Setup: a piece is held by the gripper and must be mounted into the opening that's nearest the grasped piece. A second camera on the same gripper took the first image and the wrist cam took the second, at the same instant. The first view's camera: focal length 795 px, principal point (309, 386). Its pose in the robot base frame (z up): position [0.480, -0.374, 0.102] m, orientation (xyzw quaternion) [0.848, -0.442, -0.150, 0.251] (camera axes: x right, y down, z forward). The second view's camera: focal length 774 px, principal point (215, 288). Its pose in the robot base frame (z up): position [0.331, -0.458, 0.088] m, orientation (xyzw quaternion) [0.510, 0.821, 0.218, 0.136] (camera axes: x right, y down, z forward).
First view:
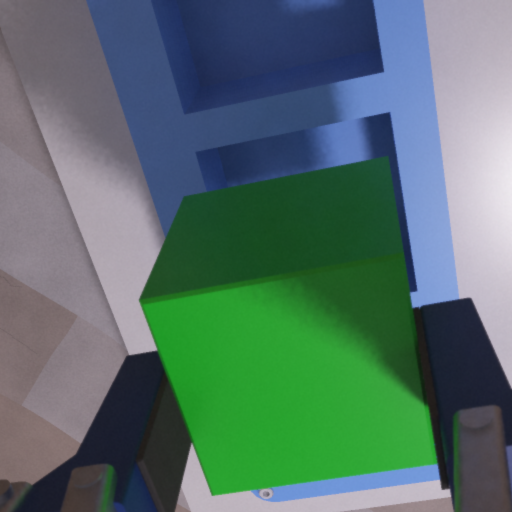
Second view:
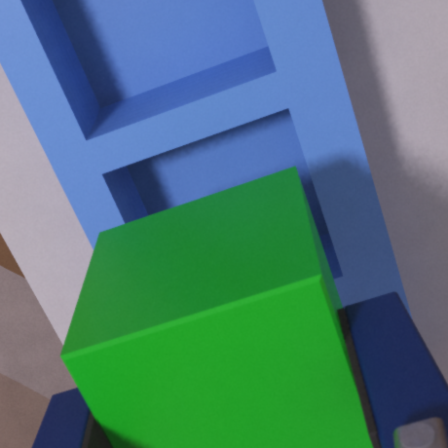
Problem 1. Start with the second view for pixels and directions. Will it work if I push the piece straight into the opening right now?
Yes. It's lined up and straight, so push it straight in.
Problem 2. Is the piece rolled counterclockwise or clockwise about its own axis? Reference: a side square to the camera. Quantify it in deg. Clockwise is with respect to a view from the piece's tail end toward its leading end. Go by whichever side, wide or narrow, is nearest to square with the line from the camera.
counterclockwise, 18°
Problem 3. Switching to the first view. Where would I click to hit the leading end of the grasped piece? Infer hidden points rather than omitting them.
(306, 268)
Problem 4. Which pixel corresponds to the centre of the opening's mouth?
(311, 224)
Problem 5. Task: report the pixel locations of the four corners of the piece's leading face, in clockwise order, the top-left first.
(188, 197), (385, 158), (413, 333), (239, 362)
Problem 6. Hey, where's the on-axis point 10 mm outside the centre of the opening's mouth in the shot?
(310, 240)
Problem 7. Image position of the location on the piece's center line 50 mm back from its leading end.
(297, 388)
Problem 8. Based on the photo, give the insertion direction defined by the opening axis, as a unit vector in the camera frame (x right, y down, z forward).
[0.03, -0.56, 0.83]
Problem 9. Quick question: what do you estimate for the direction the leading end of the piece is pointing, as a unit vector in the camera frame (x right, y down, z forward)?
[0.03, -0.56, 0.83]
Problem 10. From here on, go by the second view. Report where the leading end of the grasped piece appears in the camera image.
(230, 284)
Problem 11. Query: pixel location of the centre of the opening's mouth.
(226, 227)
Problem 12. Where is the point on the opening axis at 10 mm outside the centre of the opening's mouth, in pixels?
(227, 243)
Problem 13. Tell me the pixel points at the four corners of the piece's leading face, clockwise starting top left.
(103, 232), (293, 168), (348, 332), (176, 383)
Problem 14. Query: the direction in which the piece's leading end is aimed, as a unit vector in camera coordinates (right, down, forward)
[0.01, -0.49, 0.87]
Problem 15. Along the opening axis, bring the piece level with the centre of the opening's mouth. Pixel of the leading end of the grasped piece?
(228, 230)
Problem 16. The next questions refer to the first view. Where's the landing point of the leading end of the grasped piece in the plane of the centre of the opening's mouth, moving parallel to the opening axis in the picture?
(310, 221)
